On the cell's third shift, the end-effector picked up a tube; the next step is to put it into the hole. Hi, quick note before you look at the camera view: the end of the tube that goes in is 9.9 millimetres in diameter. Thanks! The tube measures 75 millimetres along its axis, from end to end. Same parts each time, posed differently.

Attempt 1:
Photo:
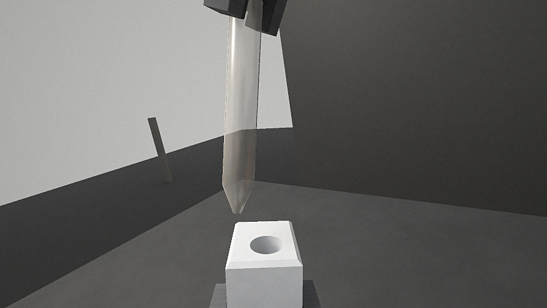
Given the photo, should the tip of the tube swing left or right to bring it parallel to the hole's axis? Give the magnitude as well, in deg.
Right, 4 degrees
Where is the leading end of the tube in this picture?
(237, 212)

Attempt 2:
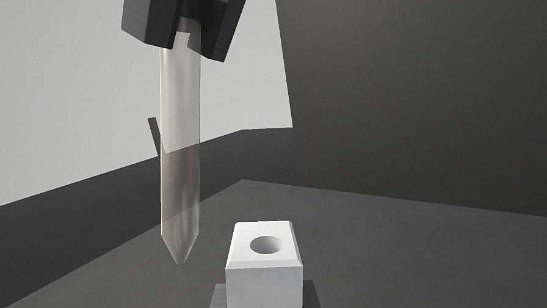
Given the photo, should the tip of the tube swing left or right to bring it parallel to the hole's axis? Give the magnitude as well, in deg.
Right, 4 degrees
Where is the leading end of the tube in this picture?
(180, 262)

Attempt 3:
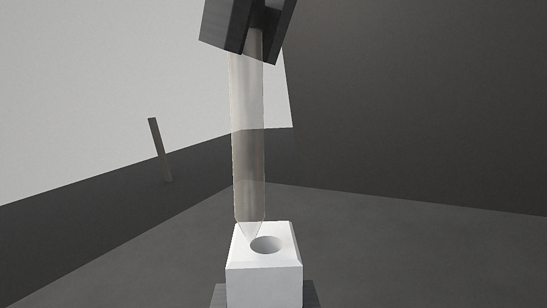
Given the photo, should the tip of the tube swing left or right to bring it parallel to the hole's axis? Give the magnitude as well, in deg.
0 degrees
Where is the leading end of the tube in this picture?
(250, 240)

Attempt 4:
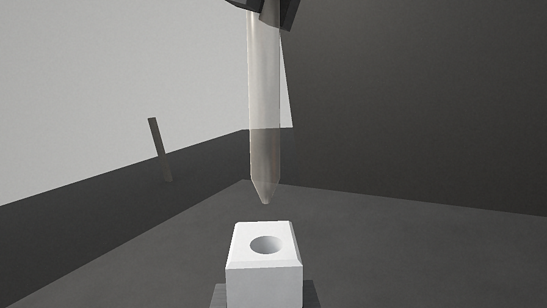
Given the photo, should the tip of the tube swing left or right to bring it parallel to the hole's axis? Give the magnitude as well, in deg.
0 degrees
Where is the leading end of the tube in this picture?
(265, 202)

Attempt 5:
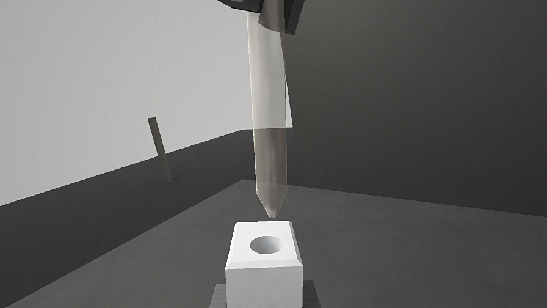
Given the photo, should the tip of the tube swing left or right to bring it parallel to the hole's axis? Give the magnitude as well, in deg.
Left, 1 degree
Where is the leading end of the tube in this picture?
(272, 216)

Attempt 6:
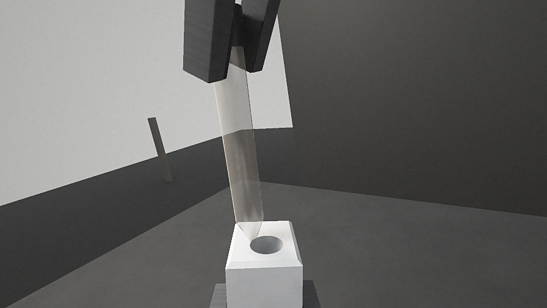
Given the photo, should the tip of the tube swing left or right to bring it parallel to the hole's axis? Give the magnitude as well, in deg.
Left, 5 degrees
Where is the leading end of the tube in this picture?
(252, 239)

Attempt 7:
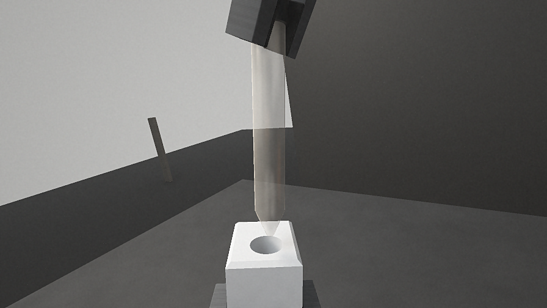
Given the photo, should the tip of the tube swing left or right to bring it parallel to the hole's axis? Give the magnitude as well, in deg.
0 degrees
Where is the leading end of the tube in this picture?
(270, 234)

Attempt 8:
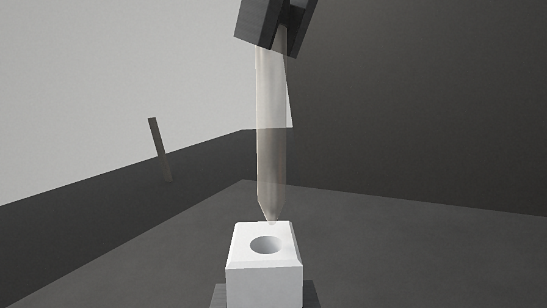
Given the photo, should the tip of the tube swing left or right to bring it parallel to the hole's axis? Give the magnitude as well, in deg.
0 degrees
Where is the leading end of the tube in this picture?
(271, 223)
